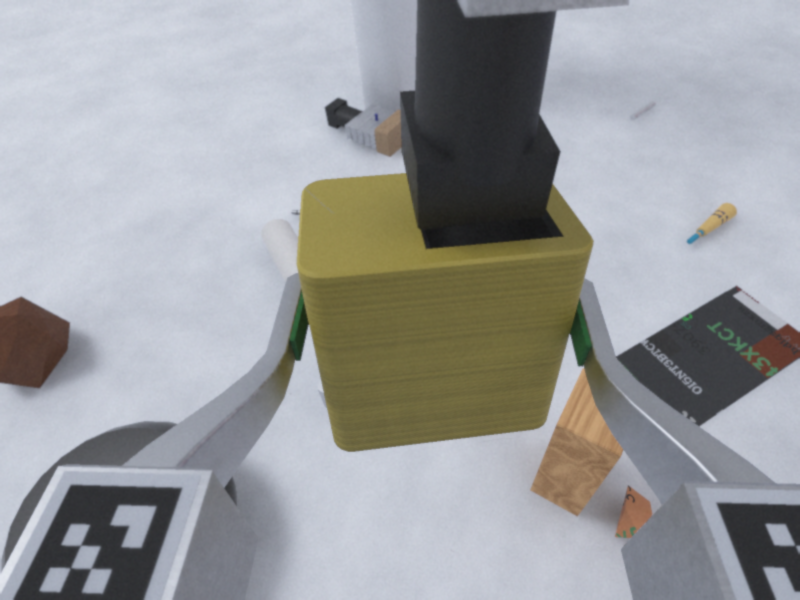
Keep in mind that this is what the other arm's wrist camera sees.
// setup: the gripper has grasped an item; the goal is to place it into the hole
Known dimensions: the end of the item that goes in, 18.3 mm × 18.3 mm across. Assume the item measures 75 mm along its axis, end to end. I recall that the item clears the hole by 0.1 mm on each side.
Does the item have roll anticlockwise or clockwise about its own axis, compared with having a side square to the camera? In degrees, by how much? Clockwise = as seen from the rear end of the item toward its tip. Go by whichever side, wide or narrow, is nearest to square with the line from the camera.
anticlockwise, 15°
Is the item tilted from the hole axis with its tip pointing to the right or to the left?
left
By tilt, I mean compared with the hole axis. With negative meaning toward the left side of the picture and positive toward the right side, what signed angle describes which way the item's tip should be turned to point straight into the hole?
+2°
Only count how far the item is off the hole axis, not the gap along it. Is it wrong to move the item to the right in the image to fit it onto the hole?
No
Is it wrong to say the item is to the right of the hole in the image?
Yes
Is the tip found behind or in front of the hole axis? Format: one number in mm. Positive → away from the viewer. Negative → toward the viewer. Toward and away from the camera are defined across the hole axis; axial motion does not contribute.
-0.4
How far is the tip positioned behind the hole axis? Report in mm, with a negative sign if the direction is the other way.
-0.4
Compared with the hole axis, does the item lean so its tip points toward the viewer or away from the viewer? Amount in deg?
away, 9°
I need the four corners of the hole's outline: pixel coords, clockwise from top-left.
[413, 184], [519, 175], [556, 233], [430, 245]
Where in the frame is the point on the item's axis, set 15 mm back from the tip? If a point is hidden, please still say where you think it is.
[476, 92]
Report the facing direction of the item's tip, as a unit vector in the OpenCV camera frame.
[0.02, 0.63, 0.77]
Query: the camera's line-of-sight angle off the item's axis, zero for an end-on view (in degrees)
53°
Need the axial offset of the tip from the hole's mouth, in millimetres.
3.8 mm
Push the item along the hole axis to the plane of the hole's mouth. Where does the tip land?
[466, 208]
